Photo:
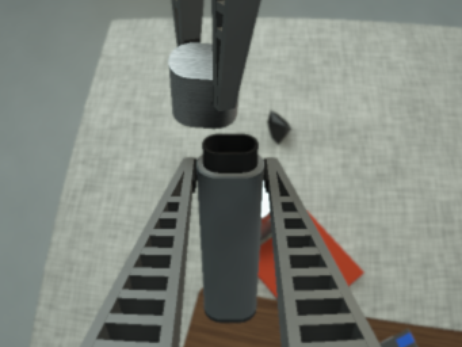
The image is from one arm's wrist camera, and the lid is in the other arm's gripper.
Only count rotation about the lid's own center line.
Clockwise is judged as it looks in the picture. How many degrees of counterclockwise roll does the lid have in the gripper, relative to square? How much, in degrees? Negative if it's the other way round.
-31
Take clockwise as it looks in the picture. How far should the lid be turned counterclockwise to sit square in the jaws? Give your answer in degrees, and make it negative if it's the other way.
31
